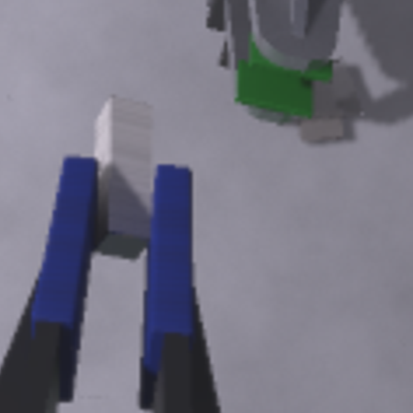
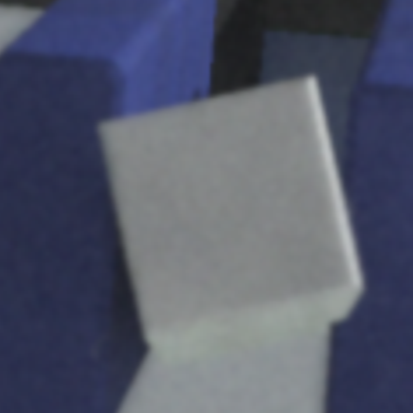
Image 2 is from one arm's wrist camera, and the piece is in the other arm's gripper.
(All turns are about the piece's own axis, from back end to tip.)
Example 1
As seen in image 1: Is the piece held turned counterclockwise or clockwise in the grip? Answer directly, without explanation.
Clockwise
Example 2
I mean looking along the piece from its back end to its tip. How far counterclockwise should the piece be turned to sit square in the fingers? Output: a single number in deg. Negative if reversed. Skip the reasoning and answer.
18.6
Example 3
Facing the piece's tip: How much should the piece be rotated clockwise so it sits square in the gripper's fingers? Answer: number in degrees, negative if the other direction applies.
18.6
